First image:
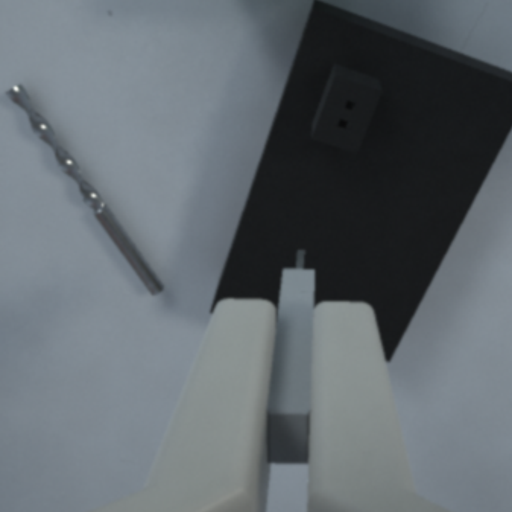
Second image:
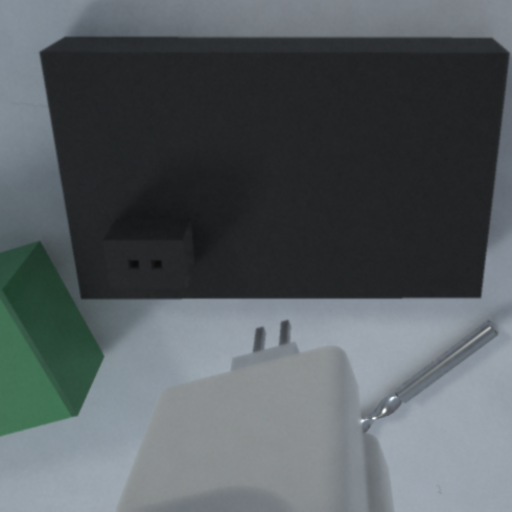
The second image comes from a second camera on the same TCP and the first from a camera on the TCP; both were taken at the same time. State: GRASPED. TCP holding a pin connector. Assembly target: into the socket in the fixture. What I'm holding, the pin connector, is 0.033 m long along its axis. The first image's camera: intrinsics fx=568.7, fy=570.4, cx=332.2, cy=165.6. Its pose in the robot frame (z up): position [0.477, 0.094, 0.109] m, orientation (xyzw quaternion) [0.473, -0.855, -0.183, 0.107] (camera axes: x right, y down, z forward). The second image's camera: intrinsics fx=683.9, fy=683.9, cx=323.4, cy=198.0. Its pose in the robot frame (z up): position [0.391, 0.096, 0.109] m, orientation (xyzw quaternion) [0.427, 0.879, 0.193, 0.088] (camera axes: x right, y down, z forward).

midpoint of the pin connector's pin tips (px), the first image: (300, 262)
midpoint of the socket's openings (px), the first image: (346, 115)
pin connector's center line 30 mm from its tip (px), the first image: (289, 417)
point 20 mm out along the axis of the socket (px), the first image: (351, 164)
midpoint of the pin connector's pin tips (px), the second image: (273, 327)
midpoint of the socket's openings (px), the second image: (145, 264)
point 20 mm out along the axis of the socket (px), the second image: (109, 344)
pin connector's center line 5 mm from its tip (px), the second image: (271, 350)
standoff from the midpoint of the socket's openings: 15.5 mm
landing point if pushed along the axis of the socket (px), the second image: (279, 268)
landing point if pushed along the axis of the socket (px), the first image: (304, 213)
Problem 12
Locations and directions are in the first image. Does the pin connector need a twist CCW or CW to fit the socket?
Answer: It needs an 18° twist CW.
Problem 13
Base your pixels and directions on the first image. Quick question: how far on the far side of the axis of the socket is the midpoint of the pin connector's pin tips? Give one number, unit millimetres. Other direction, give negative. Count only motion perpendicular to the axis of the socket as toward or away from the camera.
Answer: +19.0
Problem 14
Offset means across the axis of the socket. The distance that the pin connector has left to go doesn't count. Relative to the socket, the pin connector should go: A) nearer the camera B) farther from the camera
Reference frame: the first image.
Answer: A
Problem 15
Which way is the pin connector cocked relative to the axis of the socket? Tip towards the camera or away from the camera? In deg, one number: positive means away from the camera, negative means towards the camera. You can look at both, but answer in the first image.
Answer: 0
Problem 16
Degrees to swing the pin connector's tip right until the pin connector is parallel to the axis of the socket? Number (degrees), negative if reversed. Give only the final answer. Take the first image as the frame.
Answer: 0
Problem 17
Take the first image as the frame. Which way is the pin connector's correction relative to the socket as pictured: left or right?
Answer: Right
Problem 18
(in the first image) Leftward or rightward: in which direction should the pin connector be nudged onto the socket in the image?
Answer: Rightward
